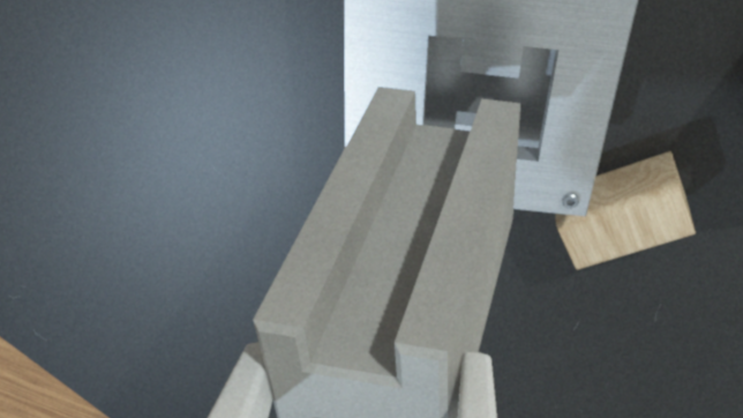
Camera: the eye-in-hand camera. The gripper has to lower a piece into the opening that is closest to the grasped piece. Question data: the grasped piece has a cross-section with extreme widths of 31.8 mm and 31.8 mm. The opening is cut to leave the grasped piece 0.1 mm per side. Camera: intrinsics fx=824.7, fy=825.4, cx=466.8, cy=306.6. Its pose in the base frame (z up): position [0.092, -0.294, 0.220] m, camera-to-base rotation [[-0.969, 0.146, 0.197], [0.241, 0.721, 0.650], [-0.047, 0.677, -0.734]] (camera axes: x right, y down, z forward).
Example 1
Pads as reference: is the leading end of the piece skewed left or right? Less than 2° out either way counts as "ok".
Right

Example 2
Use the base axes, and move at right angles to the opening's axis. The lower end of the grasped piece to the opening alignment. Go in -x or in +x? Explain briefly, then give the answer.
Move right ≈ 7.8 mm, along [-0.95, 0.31, 0.00]
Move away from the camera ≈ 0.2 mm, along [0.31, 0.95, 0.00]
x: 7.8 × -0.95 + 0.2 × 0.31 = -7.3 mm
=> -x

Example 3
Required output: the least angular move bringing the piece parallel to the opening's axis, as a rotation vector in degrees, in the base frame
[0, -9, 0]

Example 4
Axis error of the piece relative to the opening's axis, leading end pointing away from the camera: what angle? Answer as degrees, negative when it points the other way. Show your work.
Leading end at x=449, y=152
50 mm back along its center line: x=393, y=301
If it were straight, that would be at x=433, y=296
The difference has a component of 10.9 px away from the camera
At about 3.89 px/mm, that's 10.9 / 3.89 = 2.8 mm
Its tail end leans asin(2.8 / 50) = 3° that way, so its leading end points towards the camera
=> -3

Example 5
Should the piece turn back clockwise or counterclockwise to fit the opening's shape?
clockwise

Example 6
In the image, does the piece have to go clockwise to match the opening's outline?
Yes.

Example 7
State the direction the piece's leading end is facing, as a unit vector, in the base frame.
[-0.16, -0.01, -0.99]

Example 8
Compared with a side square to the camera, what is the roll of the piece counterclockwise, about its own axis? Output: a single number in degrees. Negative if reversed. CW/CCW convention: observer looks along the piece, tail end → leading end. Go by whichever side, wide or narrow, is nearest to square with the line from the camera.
+17

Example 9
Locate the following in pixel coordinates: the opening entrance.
x=486, y=101

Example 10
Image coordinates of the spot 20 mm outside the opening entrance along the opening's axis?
x=483, y=143

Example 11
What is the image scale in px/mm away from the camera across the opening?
3.5

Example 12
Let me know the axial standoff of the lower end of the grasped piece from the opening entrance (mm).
25.6

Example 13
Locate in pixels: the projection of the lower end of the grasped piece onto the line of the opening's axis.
x=483, y=156

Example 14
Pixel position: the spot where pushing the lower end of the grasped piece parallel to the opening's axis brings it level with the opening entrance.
x=456, y=98
